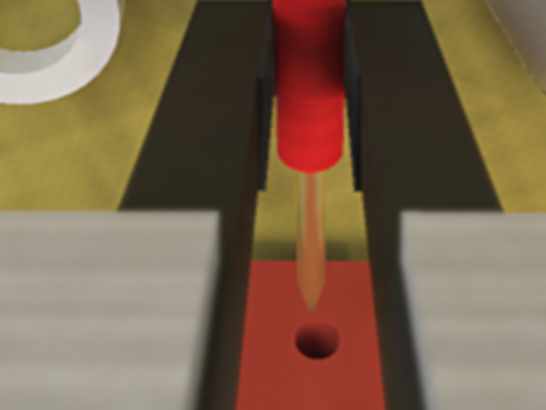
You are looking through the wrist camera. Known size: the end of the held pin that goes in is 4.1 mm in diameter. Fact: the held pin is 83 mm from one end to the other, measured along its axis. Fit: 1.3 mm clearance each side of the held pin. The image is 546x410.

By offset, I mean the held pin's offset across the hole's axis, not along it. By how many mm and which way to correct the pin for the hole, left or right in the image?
0.9 mm right
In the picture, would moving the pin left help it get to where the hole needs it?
No
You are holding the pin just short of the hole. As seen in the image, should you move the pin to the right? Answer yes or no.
Yes
